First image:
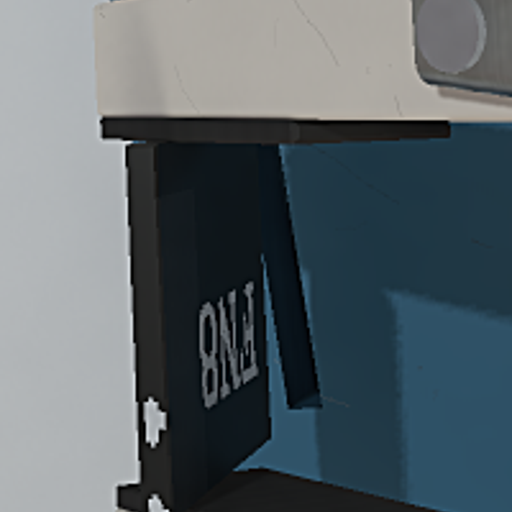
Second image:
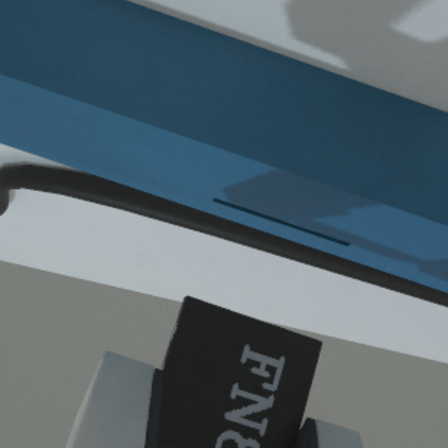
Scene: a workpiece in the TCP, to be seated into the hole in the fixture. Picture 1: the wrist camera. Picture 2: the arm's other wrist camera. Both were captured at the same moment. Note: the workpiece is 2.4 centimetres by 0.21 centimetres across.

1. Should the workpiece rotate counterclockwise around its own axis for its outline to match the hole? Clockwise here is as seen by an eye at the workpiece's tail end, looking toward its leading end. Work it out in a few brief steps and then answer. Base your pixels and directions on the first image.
Across its leading end, its midline runs from (243, 128) to (258, 436)
Matched to the hole, that would run from (226, 130) to (275, 436)
So it's rolled about 6° clockwise
Final answer: Yes
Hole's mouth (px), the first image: (281, 263)
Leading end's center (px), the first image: (250, 281)
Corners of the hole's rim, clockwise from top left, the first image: (241, 122), (274, 118), (322, 407), (288, 409)
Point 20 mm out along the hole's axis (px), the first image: (231, 286)
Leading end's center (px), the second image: (254, 318)
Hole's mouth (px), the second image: (281, 222)
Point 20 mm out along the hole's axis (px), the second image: (247, 338)
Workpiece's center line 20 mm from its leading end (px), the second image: (217, 444)
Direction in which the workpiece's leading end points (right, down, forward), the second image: [0.28, -0.90, 0.34]
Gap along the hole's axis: 16.9 mm
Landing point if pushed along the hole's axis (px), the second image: (282, 221)
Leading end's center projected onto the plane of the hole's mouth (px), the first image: (291, 262)
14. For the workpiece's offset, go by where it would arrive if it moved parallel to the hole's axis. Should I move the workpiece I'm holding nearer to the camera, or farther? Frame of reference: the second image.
I should move it farther.
